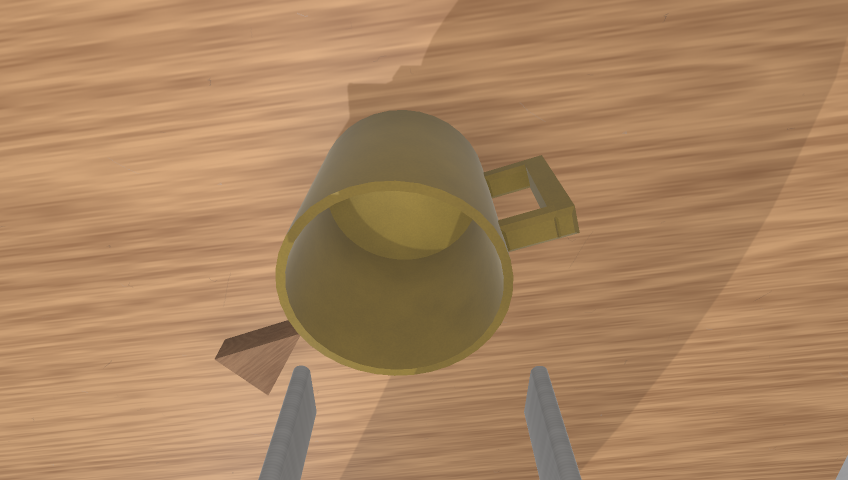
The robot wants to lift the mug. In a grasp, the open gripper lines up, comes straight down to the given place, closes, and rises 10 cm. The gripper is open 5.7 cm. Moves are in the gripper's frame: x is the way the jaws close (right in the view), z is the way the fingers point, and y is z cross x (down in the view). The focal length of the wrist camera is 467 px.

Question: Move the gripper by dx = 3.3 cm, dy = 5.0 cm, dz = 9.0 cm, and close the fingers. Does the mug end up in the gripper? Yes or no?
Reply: No

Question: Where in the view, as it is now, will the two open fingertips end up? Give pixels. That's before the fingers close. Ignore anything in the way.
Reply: (430, 319) and (547, 319)

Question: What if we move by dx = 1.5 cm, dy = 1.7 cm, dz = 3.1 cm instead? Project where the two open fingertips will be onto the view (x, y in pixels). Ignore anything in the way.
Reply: (380, 353) and (546, 353)

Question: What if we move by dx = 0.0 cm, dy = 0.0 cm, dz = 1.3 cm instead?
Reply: (323, 355) and (518, 355)
